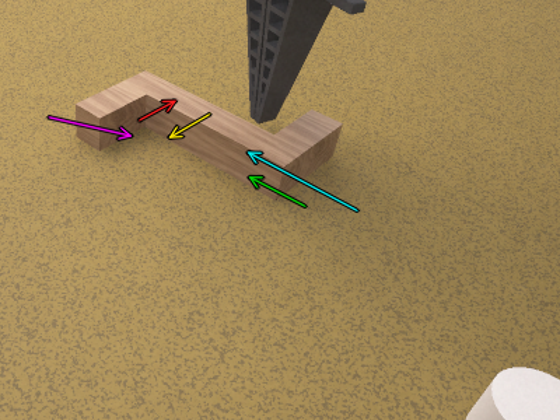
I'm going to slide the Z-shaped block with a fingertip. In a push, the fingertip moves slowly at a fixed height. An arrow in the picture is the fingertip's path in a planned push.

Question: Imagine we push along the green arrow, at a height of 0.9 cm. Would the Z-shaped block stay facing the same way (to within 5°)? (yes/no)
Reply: yes
